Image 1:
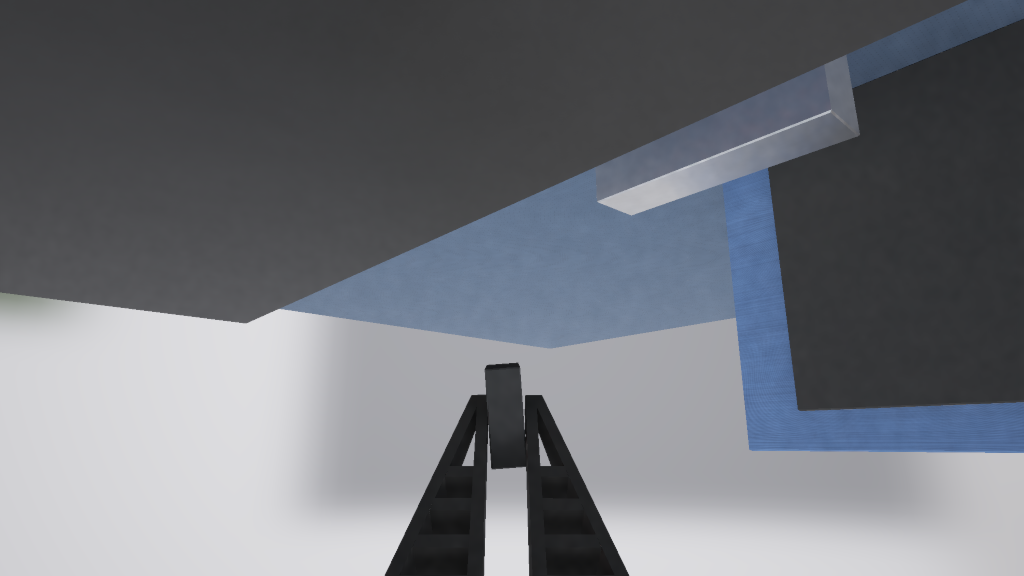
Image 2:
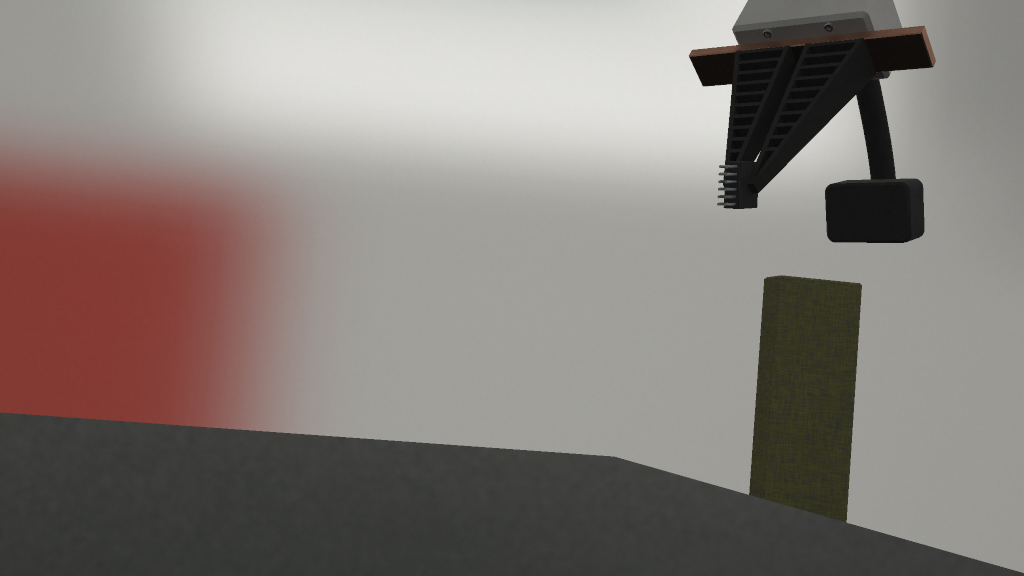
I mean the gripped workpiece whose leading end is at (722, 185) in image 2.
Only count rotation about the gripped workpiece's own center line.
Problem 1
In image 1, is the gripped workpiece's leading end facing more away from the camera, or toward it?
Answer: away
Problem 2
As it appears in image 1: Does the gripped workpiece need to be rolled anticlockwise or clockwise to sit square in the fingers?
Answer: clockwise
